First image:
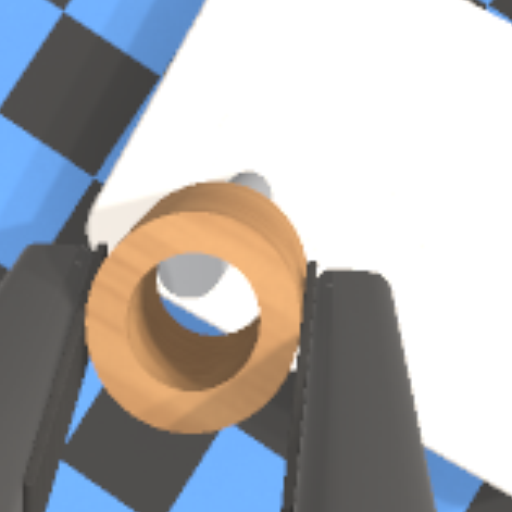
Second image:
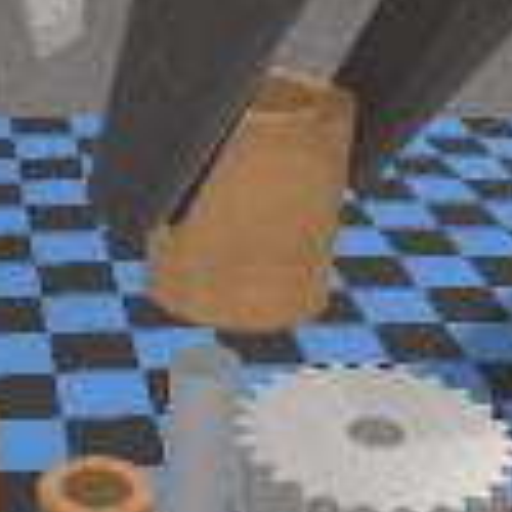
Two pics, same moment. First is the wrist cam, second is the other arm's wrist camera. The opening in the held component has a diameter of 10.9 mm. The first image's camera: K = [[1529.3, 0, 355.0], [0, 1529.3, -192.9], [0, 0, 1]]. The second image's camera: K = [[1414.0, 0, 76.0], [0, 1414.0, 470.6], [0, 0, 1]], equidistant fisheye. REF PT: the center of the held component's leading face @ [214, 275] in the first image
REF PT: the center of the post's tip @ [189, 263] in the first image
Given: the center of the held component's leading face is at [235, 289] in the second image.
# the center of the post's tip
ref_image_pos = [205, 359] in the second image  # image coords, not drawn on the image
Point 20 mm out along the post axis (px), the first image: [159, 298]
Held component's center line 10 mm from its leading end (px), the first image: [204, 297]
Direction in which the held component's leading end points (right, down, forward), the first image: [0.00, 0.11, 0.99]
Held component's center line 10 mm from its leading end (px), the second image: [246, 191]
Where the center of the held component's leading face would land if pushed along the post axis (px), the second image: [230, 350]
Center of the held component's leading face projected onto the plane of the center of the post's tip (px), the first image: [222, 265]

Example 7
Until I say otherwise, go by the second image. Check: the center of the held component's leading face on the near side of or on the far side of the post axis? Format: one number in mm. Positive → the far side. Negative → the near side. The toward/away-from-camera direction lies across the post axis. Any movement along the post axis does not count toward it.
2.2

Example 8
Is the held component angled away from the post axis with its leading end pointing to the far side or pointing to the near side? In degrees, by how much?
0°

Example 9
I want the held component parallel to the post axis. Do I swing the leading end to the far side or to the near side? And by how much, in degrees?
0°

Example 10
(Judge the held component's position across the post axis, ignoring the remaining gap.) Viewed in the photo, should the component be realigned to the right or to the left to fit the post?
Left

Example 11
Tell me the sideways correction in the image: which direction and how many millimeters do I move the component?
Left, 2.4 mm

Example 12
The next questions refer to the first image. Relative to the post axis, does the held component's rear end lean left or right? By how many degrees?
1° right
